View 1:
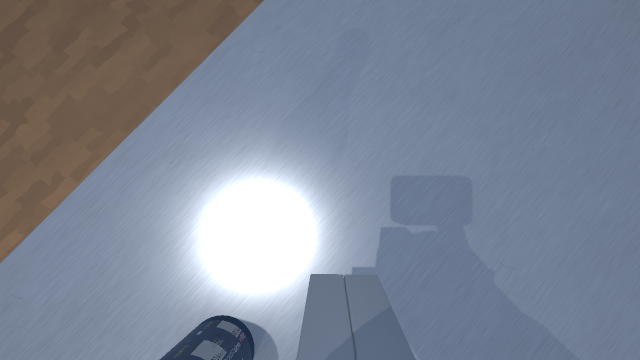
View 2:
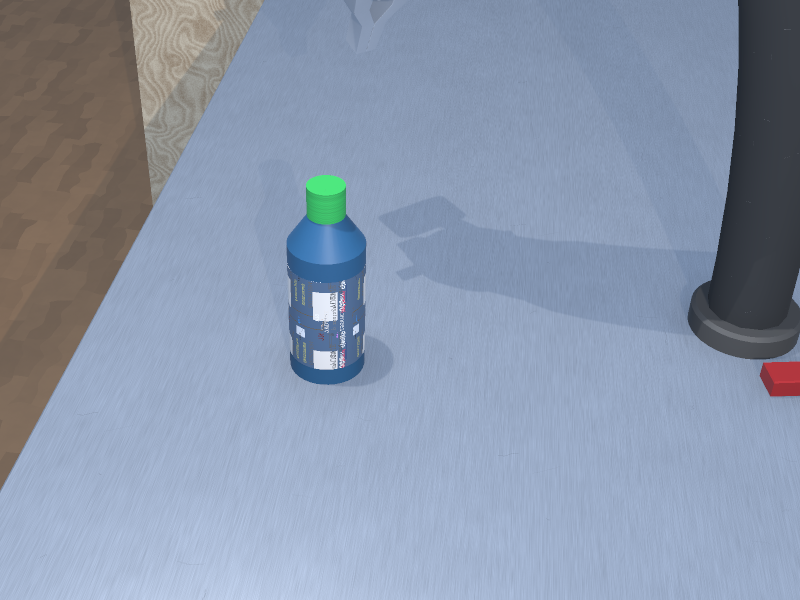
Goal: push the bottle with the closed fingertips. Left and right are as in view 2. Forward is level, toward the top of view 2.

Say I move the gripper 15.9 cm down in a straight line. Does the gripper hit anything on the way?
No.
